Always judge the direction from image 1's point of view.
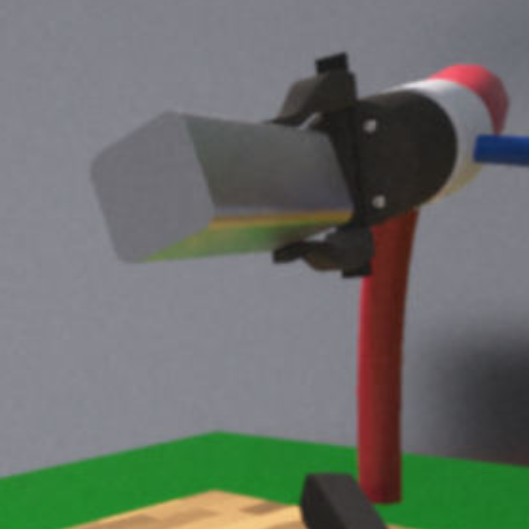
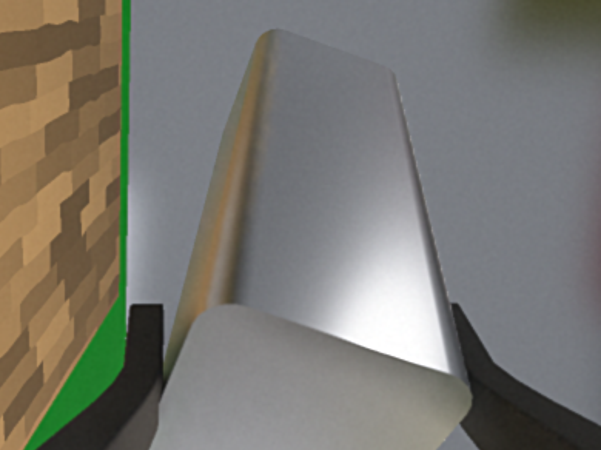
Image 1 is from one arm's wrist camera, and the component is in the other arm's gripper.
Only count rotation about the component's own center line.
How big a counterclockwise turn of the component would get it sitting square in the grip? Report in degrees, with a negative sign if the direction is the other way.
-15.9

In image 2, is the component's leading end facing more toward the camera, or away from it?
Away
